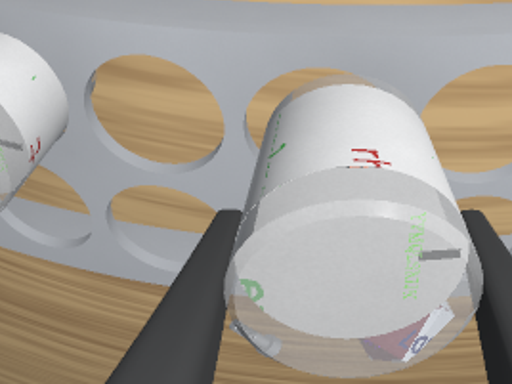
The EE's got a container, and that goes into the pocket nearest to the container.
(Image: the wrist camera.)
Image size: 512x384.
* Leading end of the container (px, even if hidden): (345, 144)
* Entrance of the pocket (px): (319, 131)
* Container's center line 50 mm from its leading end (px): (351, 246)
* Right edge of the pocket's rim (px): (396, 131)
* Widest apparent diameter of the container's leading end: 146 px
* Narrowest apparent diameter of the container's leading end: 124 px
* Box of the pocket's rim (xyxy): [244, 67, 396, 186]
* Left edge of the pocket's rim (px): (243, 128)
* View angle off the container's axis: 25°
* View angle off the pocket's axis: 35°
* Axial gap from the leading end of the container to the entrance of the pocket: 12 mm
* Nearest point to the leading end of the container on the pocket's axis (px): (318, 155)
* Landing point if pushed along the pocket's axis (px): (344, 120)
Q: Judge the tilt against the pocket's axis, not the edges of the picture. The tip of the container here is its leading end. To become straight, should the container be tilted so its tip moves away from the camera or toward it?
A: It should be tilted so its tip moves toward the camera.
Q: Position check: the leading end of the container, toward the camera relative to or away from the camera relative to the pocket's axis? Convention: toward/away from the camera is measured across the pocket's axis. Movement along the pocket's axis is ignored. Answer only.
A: Toward
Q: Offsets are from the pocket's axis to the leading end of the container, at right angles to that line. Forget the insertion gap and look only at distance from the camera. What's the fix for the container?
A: Move it away from the camera.
